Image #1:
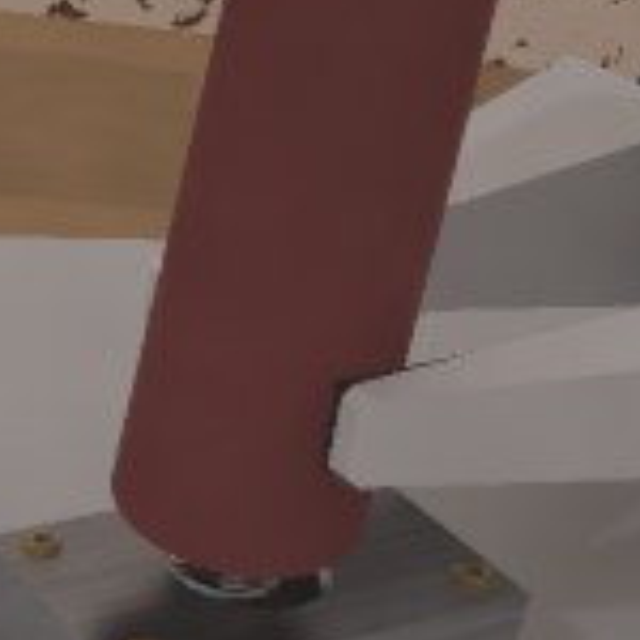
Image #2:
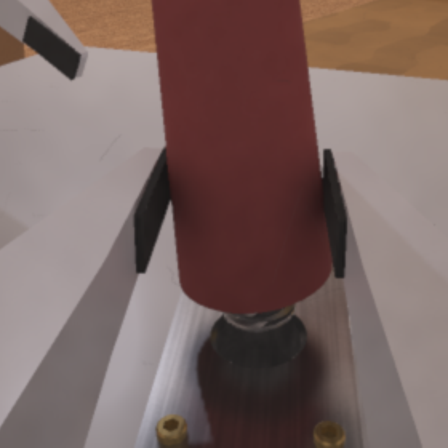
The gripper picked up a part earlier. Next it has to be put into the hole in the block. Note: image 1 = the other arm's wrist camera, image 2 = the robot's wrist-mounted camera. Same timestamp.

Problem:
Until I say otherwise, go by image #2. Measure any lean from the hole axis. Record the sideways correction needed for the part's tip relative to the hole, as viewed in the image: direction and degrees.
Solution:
Left, 5°
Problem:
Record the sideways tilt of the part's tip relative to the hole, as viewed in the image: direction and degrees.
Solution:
Right, 5°
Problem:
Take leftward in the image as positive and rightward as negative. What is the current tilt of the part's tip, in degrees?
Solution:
-5°
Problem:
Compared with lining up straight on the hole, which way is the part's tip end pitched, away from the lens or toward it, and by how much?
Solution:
Toward the lens, 2°
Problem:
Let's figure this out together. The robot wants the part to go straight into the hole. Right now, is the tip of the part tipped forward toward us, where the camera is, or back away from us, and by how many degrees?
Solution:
Forward toward us, 2 degrees.
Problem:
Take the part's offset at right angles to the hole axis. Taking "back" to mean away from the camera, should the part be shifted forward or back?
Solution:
forward
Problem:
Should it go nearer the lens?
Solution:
Yes
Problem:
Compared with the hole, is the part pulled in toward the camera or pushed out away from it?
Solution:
Pushed out
